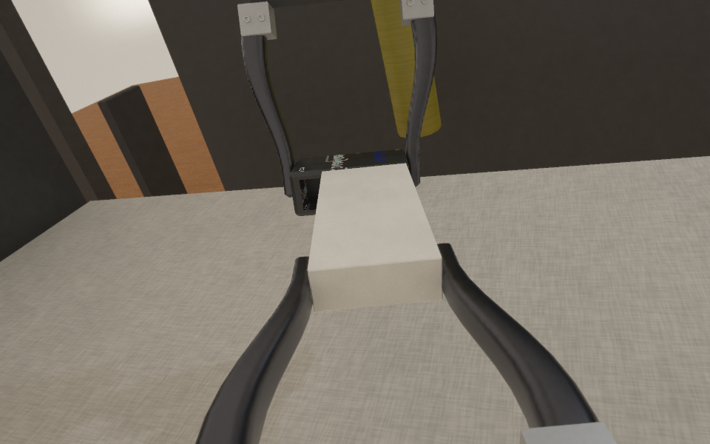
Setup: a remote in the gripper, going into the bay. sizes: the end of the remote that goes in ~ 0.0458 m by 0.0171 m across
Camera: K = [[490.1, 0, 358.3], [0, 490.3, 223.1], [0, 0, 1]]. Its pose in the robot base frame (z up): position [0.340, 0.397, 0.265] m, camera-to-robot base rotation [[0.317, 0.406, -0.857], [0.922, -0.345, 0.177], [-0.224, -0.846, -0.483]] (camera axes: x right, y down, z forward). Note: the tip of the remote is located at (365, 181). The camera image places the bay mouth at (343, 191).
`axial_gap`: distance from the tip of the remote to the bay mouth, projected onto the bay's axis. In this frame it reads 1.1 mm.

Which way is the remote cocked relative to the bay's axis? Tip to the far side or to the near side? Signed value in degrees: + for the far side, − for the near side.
-1

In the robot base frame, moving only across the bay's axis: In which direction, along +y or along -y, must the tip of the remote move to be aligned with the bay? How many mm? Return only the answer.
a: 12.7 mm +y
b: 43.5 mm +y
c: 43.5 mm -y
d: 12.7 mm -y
d

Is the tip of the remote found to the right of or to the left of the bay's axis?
Right

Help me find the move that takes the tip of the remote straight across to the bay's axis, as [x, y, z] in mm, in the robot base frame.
[-3.8, -12.7, -3.4]

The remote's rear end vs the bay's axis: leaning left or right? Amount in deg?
2° right

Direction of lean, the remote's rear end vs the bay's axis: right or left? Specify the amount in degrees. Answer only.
2° right

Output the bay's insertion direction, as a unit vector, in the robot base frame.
[-0.94, 0.31, -0.11]

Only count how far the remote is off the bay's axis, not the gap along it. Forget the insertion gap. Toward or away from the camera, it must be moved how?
Away from the camera

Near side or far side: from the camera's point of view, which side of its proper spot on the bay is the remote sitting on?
Near side
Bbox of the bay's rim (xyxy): [299, 172, 386, 210]
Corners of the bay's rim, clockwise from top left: (299, 179), (384, 172), (386, 203), (303, 210)
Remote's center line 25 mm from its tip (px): (367, 198)
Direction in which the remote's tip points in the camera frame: [-0.02, -0.41, 0.91]
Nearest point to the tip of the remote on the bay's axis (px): (343, 192)
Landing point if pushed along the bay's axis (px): (365, 181)
